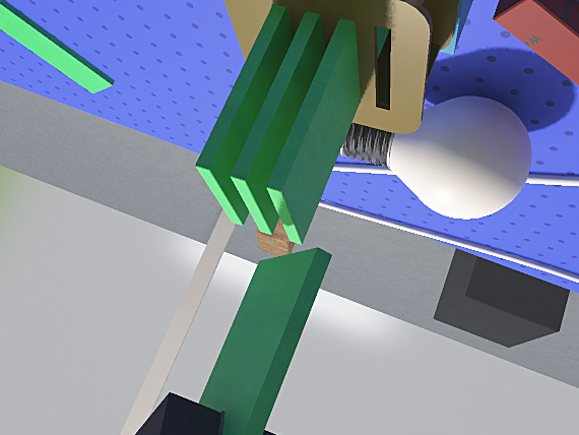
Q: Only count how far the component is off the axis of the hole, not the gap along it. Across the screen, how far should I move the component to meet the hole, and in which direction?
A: 3.8 mm to the right

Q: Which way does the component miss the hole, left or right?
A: left

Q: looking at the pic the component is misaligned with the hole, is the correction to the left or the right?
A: to the right

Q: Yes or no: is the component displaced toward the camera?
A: Yes

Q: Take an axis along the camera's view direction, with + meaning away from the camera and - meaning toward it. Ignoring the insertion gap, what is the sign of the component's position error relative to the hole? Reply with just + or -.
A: -

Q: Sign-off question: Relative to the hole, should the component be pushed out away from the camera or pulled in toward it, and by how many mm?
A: Out away from the camera, 2.7 mm
